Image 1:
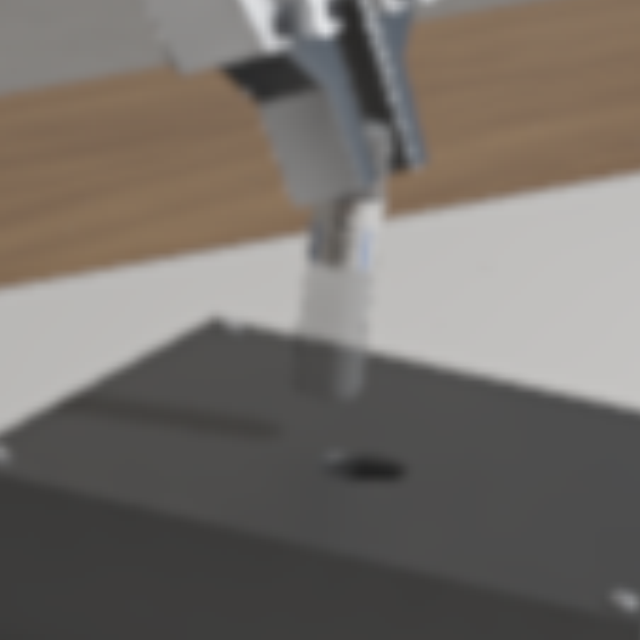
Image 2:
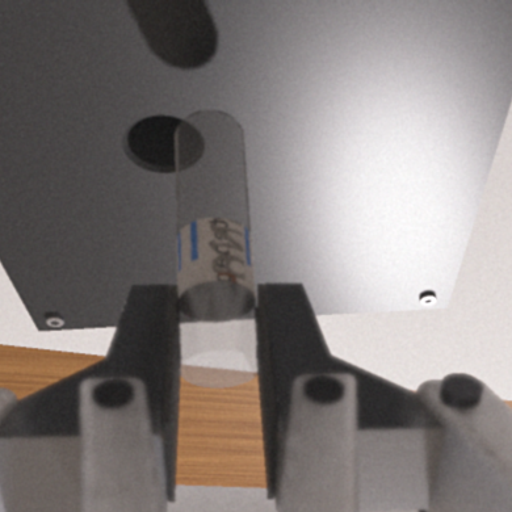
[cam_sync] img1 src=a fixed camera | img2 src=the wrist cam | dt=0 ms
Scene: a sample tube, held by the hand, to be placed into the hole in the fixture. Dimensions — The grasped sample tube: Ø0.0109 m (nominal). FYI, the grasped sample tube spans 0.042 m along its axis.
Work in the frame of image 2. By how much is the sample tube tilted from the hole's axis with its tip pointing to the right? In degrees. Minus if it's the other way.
-1
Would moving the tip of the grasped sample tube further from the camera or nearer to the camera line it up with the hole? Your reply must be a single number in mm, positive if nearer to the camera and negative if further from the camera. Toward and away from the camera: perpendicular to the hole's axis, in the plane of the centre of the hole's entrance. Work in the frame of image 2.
-11.7
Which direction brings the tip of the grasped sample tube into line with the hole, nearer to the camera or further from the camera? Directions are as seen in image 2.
further
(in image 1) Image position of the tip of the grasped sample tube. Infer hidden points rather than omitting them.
(325, 389)
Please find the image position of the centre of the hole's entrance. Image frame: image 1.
(361, 467)
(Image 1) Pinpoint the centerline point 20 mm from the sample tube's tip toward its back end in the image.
(340, 267)
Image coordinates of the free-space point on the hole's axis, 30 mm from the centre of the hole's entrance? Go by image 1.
(381, 281)
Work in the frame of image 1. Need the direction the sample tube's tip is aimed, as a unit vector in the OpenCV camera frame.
[-0.13, 0.95, 0.28]
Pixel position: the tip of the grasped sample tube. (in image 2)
(209, 132)
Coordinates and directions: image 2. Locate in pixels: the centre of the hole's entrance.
(163, 145)
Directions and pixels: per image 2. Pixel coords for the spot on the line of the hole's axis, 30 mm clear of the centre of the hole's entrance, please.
(161, 289)
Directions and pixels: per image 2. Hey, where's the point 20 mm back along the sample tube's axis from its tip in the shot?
(214, 234)
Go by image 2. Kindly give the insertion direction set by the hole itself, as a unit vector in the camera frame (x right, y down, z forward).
[-0.05, -0.88, 0.48]
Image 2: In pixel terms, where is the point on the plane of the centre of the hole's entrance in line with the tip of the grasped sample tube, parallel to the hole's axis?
(208, 95)
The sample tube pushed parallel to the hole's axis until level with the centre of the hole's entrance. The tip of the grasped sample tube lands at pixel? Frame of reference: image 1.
(320, 438)
